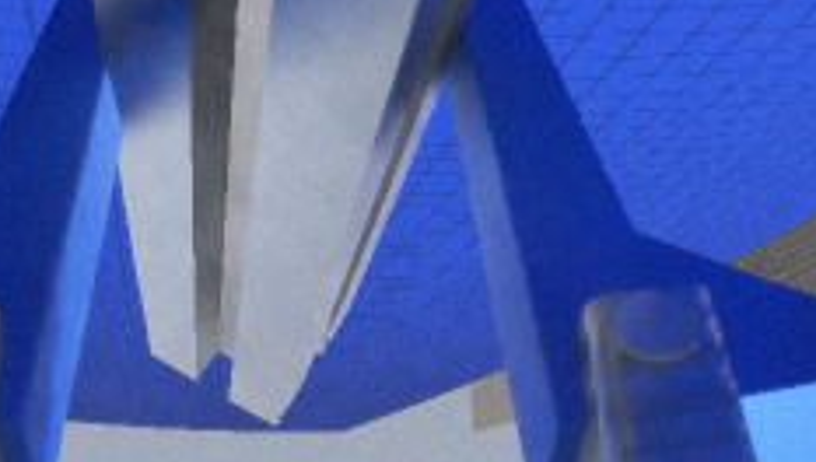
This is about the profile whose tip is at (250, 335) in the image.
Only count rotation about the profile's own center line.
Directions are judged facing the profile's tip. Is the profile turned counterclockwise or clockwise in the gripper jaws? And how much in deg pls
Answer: counterclockwise, 30°

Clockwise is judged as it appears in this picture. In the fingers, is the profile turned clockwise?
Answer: yes

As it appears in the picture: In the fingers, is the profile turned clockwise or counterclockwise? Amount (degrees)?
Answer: clockwise, 30°

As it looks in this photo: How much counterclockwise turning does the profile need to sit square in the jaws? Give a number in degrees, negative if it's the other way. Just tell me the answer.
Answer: 30
